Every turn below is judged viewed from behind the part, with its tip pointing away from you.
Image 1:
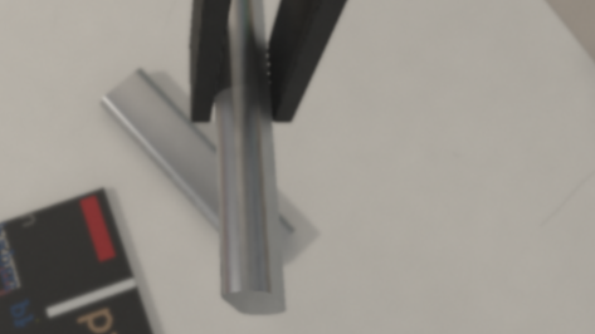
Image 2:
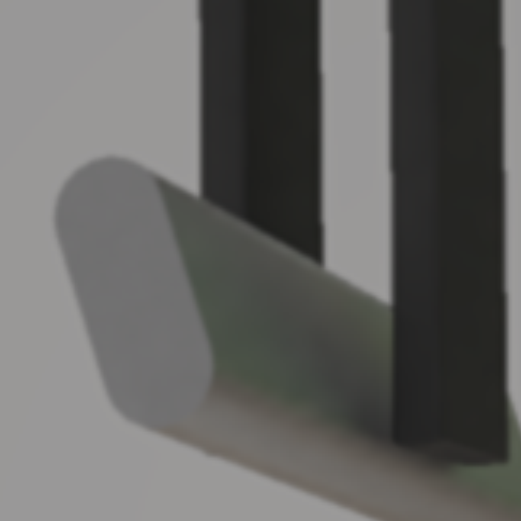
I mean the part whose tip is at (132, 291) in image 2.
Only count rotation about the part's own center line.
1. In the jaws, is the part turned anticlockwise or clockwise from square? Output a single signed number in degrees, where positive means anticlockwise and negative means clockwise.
-19.4
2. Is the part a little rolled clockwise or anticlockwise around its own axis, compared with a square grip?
clockwise
